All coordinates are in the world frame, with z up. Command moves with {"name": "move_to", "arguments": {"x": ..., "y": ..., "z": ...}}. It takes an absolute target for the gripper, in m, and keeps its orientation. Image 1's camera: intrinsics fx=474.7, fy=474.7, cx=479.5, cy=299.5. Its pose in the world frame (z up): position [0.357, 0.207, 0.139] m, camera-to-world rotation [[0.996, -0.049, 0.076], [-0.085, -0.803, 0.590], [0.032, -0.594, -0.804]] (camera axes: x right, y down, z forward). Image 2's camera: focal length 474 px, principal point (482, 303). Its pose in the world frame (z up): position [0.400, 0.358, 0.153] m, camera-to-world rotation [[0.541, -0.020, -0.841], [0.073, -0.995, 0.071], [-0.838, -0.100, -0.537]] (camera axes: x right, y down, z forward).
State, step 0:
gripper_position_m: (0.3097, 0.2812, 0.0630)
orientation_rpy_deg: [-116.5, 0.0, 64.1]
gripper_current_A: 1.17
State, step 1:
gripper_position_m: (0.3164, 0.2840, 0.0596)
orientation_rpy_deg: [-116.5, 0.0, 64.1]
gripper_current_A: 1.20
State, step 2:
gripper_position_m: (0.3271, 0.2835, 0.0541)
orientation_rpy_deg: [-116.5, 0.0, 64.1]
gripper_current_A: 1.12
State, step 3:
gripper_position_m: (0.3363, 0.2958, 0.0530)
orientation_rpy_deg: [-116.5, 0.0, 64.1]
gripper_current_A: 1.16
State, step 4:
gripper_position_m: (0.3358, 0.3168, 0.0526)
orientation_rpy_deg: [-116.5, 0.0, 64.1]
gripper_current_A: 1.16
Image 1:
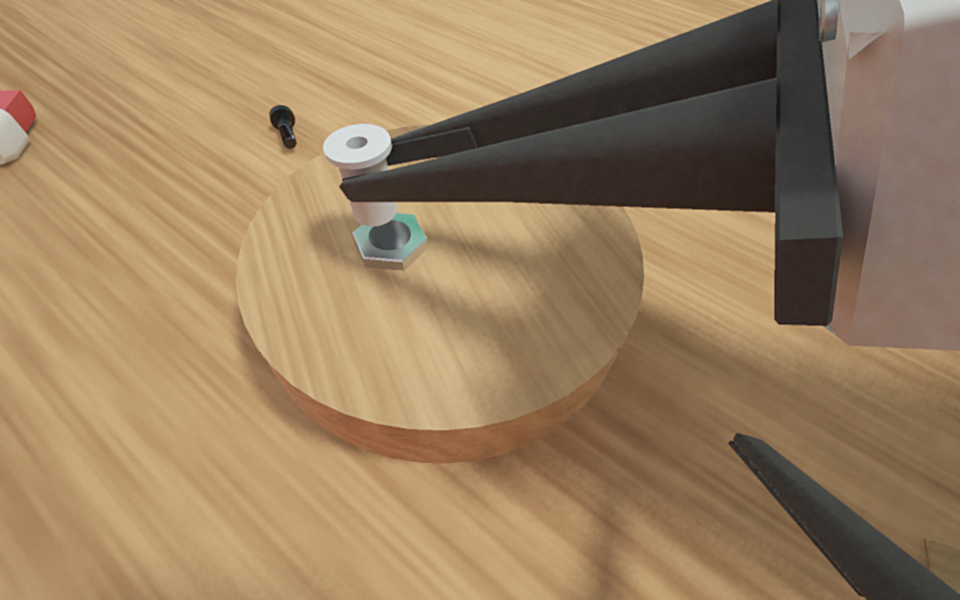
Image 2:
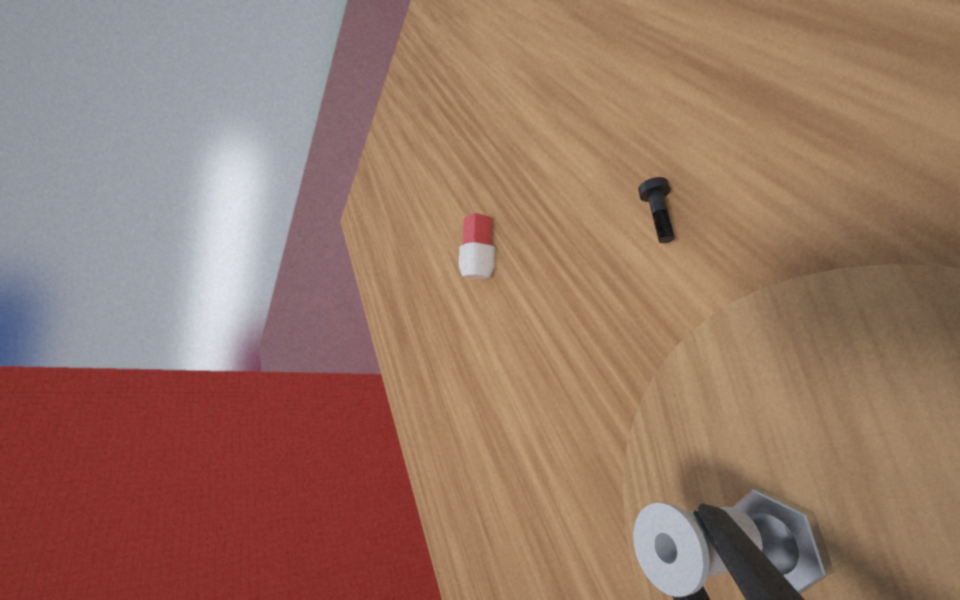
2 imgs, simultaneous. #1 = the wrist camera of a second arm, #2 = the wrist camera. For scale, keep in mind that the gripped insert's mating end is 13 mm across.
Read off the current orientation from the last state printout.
[-116.5, 0.0, 64.1]
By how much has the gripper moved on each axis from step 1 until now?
(0.0194, 0.0328, -0.0070)
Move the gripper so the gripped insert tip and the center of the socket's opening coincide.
{"name": "move_to", "arguments": {"x": 0.3392, "y": 0.3152, "z": 0.0441}}
